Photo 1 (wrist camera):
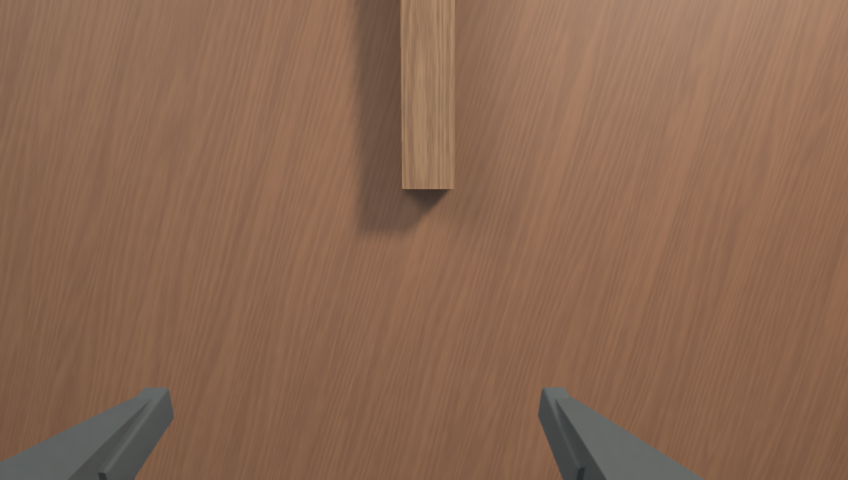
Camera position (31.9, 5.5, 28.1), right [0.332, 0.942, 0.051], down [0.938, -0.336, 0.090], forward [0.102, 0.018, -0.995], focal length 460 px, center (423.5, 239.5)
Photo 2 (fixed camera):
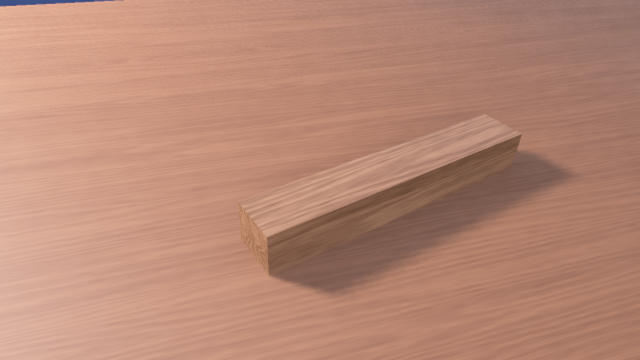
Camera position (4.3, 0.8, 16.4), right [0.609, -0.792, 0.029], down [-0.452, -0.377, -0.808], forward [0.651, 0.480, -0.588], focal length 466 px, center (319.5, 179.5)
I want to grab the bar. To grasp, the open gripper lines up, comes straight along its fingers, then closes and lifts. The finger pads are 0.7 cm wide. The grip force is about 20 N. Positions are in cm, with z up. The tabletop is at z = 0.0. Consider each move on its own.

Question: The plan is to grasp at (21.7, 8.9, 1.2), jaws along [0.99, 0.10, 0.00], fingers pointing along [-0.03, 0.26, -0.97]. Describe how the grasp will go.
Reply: A finger hits the bar on the way in.

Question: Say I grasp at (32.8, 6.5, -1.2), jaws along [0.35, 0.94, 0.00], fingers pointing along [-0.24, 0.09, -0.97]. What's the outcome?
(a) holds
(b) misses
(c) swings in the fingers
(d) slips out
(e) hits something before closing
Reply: e

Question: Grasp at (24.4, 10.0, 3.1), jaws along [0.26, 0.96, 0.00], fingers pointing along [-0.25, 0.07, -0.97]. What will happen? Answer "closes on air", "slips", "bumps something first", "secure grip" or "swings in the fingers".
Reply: closes on air

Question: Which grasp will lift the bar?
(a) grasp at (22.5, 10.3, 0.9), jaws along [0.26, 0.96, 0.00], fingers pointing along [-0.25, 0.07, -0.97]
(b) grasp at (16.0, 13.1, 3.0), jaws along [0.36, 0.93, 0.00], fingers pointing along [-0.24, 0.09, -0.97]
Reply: (a)
